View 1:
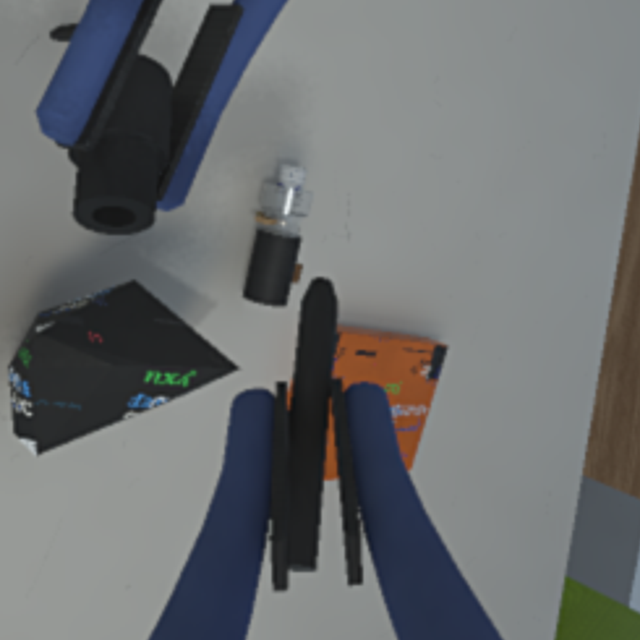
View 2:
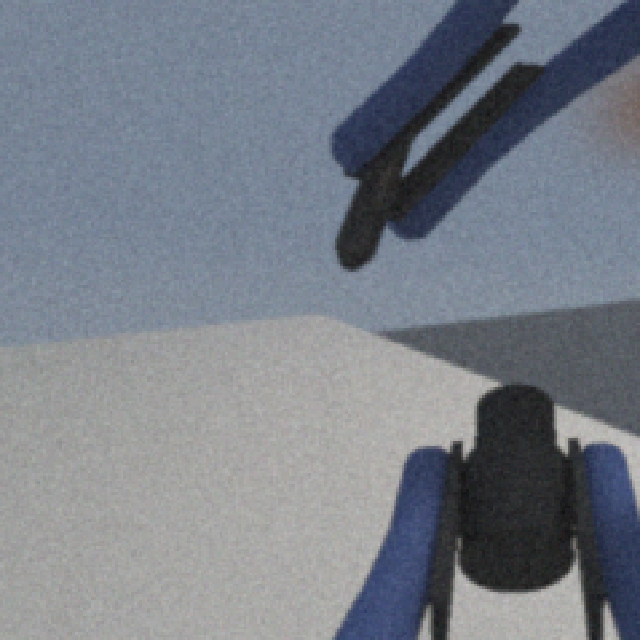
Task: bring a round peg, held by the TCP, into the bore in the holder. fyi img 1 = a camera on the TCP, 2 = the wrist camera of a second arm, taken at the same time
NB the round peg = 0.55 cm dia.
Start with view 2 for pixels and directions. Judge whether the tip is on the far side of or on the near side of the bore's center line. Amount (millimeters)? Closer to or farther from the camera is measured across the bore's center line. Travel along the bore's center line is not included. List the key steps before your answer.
View 2: tip at (350, 261), bore at (515, 410)
View 1: tip at (321, 281), bore at (114, 216)
Let g be the gap along the axis, d the offset away from view 2's camera, and s the offset to the right in view 2
s ≈ -23.2 mm
In view 2 it looks 19.4 mm out along the axis: 0.76 g - 0.65 d - 0.08 s = 19.4
In view 1 it looks 7.5 mm out along the axis: 0.87 g + 0.36 d - 0.33 s = 7.5
Solving: g = 7.4 mm, d = -18.3 mm
=> Near side, 18.3 mm
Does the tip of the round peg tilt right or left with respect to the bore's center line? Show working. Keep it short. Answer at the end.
Tip at (350, 261)
20 mm back along its center line: (378, 185)
If it were straight, that would be at (367, 171)
The difference has a component of 10.8 px right
At about 7.06 px/mm, that's 10.8 / 7.06 = 1.5 mm
Its back end leans asin(1.5 / 20) = 4° that way, so its tip points left
=> Left
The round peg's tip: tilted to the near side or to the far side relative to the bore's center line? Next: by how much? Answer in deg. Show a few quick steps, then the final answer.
Tip at (350, 261)
20 mm back along its center line: (378, 185)
If it were straight, that would be at (367, 171)
The difference has a component of 12.5 px to the far side
At about 5.67 px/mm, that's 12.5 / 5.67 = 2.2 mm
Its back end leans asin(2.2 / 20) = 6° that way, so its tip points to the near side
=> Near side, 6 degrees
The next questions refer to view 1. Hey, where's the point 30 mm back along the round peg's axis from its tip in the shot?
(302, 491)
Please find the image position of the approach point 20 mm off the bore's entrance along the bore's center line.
(104, 353)
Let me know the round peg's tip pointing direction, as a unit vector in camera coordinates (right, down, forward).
[0.06, -0.87, 0.49]
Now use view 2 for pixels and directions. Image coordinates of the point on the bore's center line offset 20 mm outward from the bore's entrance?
(514, 312)
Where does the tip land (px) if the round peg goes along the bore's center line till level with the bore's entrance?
(342, 300)
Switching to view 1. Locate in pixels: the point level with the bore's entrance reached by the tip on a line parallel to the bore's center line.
(319, 236)
